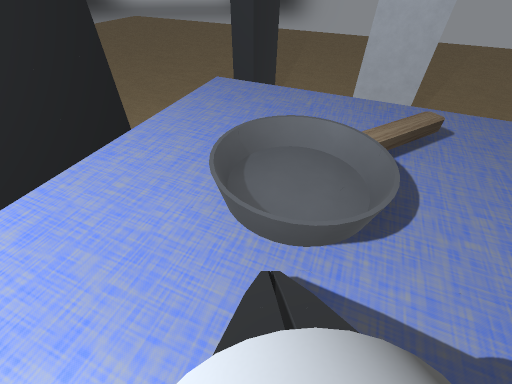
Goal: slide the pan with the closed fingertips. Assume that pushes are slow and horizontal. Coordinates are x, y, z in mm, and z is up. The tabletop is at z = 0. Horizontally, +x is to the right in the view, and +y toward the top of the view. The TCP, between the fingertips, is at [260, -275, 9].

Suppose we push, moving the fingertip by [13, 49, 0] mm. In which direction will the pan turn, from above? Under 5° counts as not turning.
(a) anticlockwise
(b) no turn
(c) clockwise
b

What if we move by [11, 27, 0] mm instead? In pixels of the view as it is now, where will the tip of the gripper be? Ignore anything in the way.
[285, 241]
